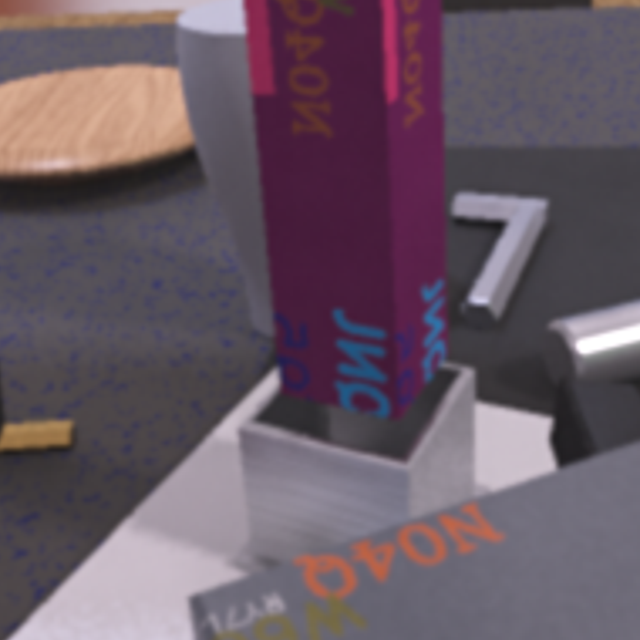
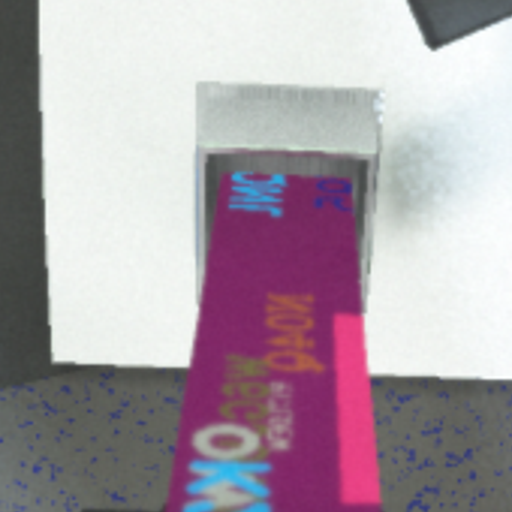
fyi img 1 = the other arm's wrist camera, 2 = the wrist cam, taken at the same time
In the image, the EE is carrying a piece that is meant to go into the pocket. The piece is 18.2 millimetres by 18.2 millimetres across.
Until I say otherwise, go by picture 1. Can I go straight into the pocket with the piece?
Yes. It's lined up and straight, so guide it straight in.
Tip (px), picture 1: x=366, y=376
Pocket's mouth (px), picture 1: x=359, y=395
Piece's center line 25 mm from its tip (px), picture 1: x=357, y=218
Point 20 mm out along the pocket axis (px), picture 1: x=352, y=273
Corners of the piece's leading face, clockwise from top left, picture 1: x=339, y=338, x=442, y=358, x=397, y=420, x=286, y=395
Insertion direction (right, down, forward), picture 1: [0.06, 0.91, 0.41]
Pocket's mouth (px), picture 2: x=284, y=231
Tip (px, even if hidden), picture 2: x=284, y=232
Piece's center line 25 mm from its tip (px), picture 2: x=281, y=309
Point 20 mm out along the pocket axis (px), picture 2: x=281, y=289
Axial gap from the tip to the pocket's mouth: 3.5 mm
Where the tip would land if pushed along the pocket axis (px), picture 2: x=284, y=223
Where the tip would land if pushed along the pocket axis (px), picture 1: x=367, y=396
